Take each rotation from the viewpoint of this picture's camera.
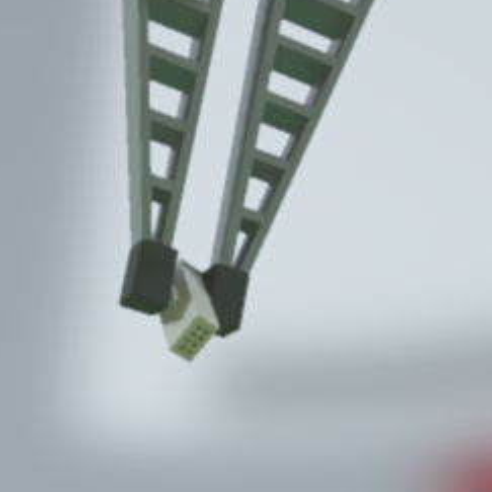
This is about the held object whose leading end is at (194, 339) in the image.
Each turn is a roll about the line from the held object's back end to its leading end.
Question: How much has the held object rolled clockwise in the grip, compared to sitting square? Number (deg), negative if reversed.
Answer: 15
